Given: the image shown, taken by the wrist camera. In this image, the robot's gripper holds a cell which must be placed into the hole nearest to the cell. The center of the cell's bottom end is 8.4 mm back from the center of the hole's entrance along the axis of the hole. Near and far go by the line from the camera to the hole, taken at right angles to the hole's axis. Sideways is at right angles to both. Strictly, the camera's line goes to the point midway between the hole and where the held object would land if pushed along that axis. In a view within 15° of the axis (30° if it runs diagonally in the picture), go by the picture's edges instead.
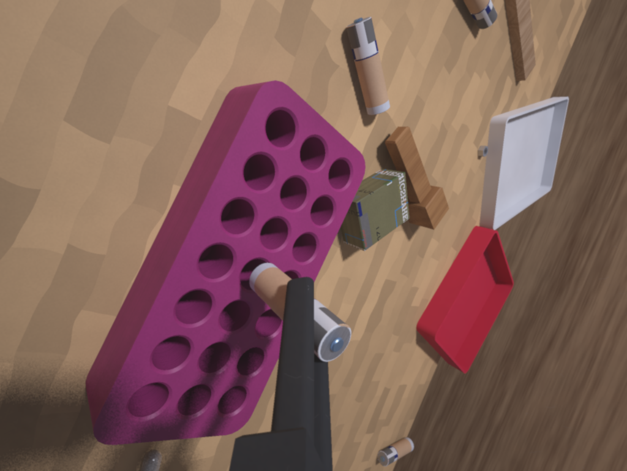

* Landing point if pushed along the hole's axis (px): (254, 270)
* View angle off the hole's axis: 37.2°
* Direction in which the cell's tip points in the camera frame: [-0.59, -0.34, 0.73]
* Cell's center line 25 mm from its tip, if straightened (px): (296, 300)
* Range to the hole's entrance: 15.5 cm
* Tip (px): (263, 277)
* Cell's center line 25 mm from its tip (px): (294, 305)
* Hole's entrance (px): (256, 275)
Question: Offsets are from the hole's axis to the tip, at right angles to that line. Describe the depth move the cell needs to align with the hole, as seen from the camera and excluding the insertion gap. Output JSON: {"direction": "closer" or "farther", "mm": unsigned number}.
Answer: {"direction": "farther", "mm": 2}
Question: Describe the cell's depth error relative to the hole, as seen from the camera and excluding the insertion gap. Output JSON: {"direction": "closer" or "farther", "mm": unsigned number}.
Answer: {"direction": "closer", "mm": 2}
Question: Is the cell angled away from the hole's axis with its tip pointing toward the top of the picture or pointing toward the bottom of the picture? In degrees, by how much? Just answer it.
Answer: Up, 4.7°
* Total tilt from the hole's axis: 5.0°
